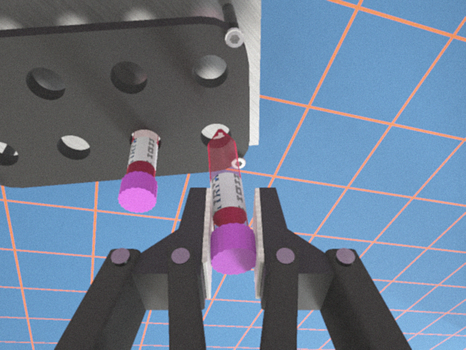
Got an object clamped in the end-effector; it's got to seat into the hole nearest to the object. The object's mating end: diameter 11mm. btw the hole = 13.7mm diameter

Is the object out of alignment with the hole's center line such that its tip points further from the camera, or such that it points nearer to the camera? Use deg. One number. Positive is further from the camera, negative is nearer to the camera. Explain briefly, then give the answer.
If it were straight, the object would be seen about 37° from end-on
It's seen about 37° from end-on
Its rear end leans 37 - 37 = 0°
=> 0

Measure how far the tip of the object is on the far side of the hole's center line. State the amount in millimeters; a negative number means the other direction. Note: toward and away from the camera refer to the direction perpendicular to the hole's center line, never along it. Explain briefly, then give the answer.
Tip at (220, 131), hole at (215, 136)
Gap along the axis ≈ 8.3 mm
Pushed straight in, it lands at (218, 119)
Its miss has a component of 16.6 px nearer to the camera
Scale that way ≈ 1.87 px/mm
Offset = 16.6 / 1.87 = 8.9 mm
=> -8.9
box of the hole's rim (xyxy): [200, 123, 231, 148]
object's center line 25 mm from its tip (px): (224, 173)
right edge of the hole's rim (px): (231, 135)
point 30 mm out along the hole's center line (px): (220, 184)
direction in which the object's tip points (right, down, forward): [-0.09, -0.69, 0.72]
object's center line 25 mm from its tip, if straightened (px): (224, 173)
